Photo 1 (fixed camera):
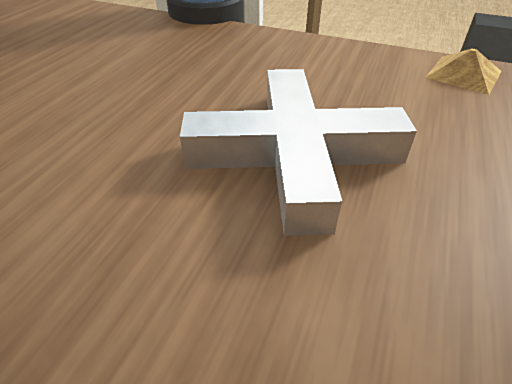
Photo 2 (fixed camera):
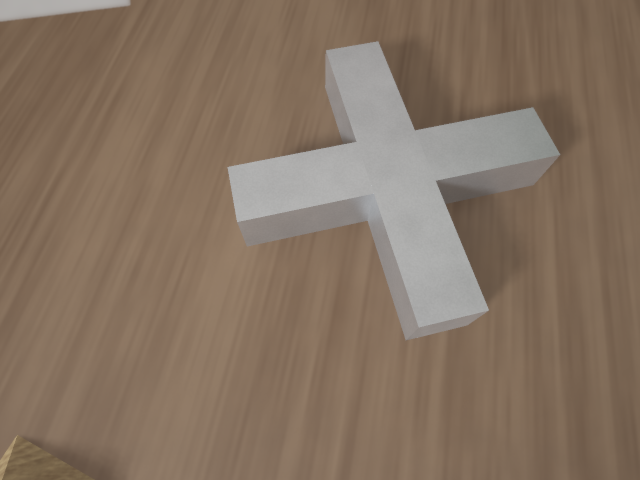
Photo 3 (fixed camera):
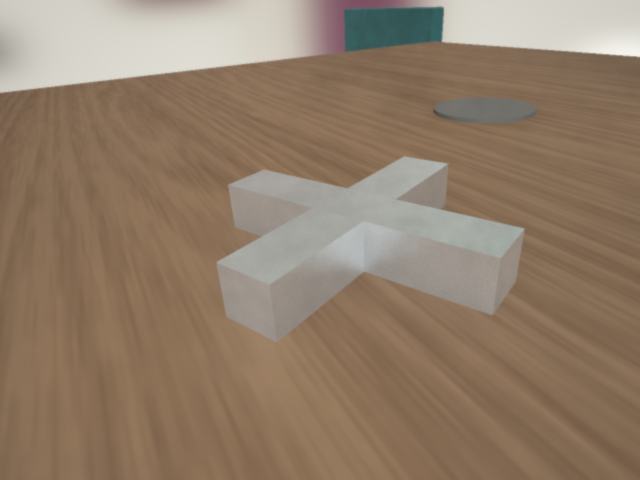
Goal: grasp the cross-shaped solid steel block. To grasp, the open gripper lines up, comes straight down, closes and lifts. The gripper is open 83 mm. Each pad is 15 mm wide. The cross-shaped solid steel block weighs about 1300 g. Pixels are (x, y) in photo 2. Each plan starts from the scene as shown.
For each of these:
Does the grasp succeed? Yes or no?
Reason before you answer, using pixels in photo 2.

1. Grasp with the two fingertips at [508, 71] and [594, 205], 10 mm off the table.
Way in: clear.
Between the pads: nothing. They close 4 mm to the side of it.
Answer: No

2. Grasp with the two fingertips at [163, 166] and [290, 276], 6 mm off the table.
Way in: clear.
The fingers overlap it by 19 mm from their tips.
They meet a corner or a slope.
That's too steep for friction to hold.
Answer: No
